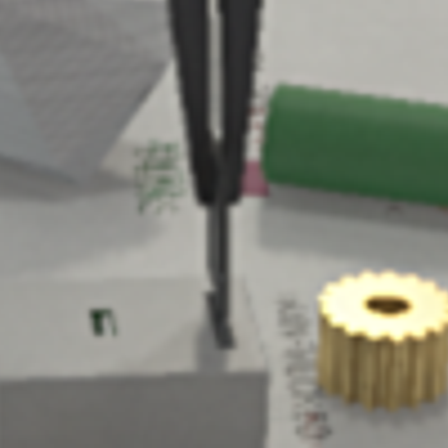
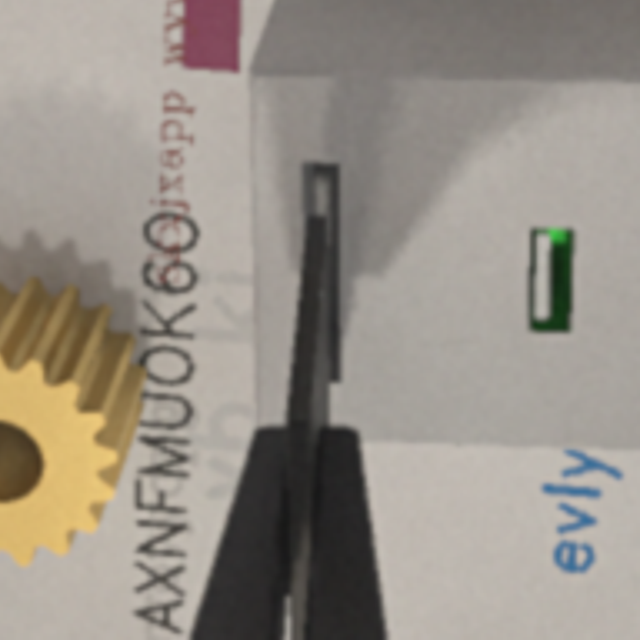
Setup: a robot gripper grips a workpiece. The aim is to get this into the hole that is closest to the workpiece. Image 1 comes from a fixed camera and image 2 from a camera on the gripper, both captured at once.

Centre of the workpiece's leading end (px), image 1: (219, 295)
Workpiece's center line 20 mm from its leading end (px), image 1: (217, 205)
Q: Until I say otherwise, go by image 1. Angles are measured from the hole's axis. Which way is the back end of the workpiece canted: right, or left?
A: It's canted left.
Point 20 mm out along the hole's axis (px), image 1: (222, 231)
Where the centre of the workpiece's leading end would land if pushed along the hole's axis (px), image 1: (218, 313)
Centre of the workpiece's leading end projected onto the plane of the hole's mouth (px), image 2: (321, 294)
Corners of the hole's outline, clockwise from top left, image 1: (202, 291), (221, 290), (237, 348), (218, 348)
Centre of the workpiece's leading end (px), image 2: (318, 315)
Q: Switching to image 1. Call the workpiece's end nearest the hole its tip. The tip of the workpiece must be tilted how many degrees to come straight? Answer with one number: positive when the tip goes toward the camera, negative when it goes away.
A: -4°
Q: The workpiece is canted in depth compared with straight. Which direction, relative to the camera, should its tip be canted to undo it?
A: Away from the camera
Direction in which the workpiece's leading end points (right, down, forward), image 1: [0.01, 0.85, 0.53]
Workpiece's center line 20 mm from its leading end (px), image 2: (308, 443)
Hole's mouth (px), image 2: (321, 274)
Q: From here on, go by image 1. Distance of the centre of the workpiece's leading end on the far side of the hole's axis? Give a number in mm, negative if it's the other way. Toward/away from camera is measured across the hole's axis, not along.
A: 2.4
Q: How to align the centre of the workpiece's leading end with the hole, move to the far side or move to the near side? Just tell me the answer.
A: Near side
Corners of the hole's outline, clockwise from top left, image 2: (301, 162), (339, 162), (341, 383), (304, 382)
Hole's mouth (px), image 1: (219, 319)
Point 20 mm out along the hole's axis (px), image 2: (304, 380)
